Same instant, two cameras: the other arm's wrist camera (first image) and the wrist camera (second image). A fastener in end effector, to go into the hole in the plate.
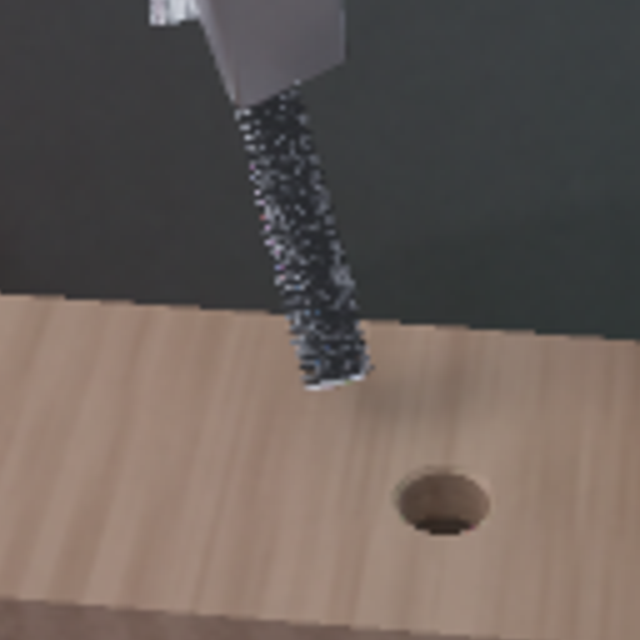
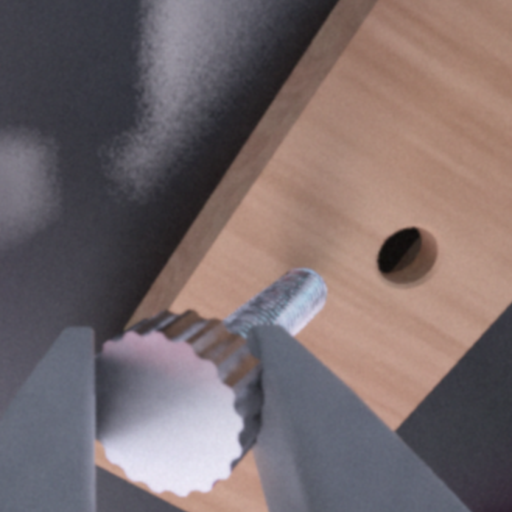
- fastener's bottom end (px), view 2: [302, 291]
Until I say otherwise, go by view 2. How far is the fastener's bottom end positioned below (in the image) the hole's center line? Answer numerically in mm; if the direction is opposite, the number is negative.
5
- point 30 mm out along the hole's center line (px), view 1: [450, 263]
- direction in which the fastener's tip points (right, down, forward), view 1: [0.23, 0.96, 0.15]
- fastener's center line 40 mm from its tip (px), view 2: [189, 388]
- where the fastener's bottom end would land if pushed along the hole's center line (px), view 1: [339, 409]
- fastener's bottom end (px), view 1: [339, 380]
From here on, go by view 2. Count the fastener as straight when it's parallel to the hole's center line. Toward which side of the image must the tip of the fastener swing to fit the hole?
Left
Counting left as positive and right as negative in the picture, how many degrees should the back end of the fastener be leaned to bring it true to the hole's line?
-33°
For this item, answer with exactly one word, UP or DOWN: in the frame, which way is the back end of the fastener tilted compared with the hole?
DOWN
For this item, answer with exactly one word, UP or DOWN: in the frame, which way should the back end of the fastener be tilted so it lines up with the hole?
UP
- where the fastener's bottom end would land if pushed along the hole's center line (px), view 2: [295, 283]
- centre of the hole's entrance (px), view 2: [409, 257]
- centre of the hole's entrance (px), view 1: [444, 499]
